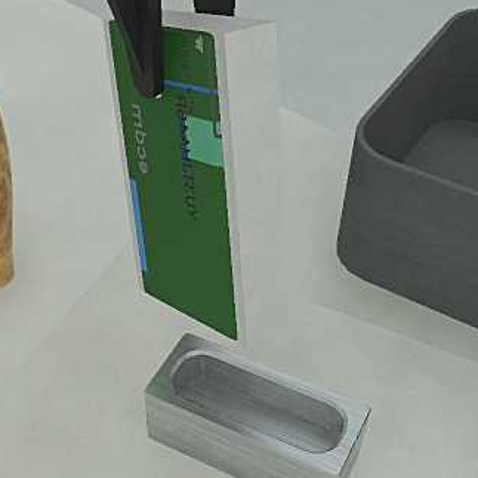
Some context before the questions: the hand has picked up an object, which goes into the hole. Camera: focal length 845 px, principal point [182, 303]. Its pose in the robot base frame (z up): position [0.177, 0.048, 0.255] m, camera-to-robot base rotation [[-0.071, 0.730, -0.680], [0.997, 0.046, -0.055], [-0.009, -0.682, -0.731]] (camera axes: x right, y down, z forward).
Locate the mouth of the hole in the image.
[256, 398]
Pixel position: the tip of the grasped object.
[208, 306]
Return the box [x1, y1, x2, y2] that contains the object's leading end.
[147, 276, 277, 341]
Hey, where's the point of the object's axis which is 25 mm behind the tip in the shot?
[202, 236]
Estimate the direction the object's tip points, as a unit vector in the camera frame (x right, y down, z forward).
[0.10, 0.88, 0.46]
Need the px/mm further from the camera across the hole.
2.5
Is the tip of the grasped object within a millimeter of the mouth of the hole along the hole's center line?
No
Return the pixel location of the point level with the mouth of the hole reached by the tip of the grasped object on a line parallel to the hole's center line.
[208, 347]
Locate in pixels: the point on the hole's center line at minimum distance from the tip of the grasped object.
[260, 358]
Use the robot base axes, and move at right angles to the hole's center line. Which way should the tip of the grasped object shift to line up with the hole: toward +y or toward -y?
+y
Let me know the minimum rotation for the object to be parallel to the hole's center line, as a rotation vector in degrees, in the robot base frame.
[-7, 19, 0]
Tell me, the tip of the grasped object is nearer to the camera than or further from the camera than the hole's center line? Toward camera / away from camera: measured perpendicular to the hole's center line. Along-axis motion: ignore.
Further
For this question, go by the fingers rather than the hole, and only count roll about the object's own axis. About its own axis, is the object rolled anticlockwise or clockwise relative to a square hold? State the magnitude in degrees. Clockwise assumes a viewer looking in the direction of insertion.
1 degree anticlockwise
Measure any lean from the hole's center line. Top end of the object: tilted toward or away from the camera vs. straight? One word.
away
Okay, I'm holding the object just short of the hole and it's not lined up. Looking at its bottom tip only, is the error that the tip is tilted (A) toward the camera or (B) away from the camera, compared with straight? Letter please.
A
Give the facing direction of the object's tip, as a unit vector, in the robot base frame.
[0.32, 0.11, -0.94]
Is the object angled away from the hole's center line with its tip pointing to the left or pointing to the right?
Right
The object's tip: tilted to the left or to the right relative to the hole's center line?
Right
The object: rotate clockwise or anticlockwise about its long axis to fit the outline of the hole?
Anticlockwise
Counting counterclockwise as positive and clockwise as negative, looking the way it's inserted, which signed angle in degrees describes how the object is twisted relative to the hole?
-23°
